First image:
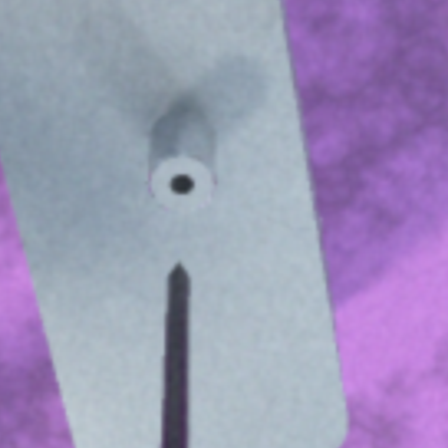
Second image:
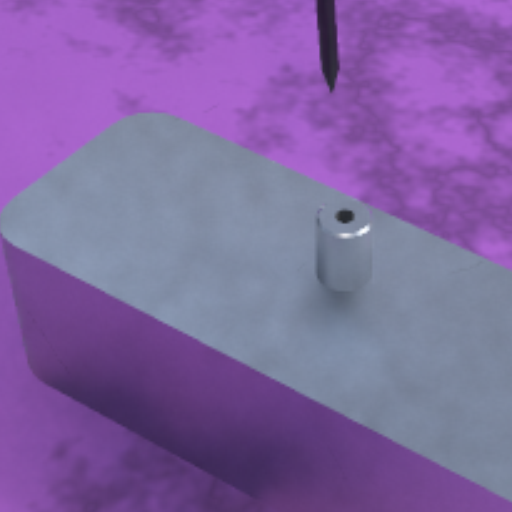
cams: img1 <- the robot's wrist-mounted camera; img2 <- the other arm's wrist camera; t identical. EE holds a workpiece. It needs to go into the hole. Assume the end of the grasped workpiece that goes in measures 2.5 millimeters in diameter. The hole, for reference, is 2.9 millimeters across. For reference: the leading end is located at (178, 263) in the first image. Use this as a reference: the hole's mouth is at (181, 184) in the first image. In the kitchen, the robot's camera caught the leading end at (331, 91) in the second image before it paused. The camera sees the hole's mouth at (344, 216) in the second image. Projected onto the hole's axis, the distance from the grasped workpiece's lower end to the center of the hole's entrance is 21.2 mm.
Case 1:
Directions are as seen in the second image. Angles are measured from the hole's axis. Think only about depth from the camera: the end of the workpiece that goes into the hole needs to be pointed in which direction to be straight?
Away from the camera
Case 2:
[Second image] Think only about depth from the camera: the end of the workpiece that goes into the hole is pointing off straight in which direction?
Toward the camera
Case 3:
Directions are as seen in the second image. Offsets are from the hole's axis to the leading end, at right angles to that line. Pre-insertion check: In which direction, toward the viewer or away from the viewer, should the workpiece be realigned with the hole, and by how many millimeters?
Toward the viewer, 2 mm
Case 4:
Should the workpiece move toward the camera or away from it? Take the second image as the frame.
toward
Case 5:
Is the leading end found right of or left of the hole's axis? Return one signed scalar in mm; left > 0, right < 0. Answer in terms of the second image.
+2
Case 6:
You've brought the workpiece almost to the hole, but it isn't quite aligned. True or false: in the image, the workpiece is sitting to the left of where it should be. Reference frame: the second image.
True
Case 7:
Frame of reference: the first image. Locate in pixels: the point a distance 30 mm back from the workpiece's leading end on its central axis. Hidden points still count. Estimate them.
(175, 419)
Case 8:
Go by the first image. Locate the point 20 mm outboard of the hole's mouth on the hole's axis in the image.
(179, 277)
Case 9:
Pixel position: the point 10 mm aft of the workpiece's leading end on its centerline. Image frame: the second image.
(327, 27)
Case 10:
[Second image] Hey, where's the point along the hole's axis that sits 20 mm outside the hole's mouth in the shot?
(346, 106)
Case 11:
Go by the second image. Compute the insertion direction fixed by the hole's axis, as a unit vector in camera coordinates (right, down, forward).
[-0.10, 0.72, 0.69]
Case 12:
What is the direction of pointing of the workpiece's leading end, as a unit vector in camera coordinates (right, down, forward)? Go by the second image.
[-0.03, 0.76, 0.65]
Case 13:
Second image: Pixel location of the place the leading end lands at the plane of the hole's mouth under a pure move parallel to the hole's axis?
(331, 207)
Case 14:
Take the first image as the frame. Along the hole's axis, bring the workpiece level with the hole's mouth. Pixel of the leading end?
(181, 165)
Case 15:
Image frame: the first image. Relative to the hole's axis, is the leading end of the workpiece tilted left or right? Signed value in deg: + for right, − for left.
0.0
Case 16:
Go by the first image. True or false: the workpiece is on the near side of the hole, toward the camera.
True
